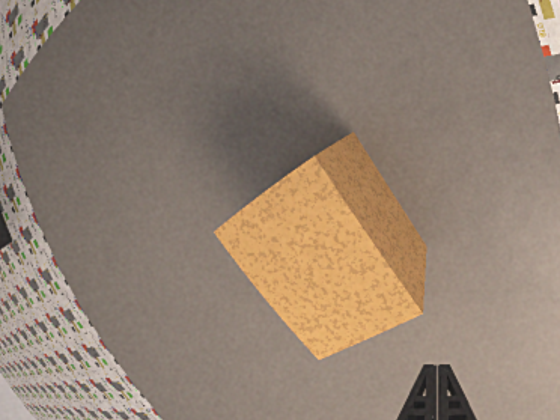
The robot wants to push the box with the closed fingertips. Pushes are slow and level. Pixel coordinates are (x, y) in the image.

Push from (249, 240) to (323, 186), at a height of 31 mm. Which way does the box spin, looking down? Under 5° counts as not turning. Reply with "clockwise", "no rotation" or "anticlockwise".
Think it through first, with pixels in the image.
In the image, it goes mostly right.
The center of mass is at (333, 240). Projected to the push's height, it's at (338, 232).
The push's line passes above the center of mass.
Pushing right, above the center of mass, turns it clockwise.
Answer: clockwise
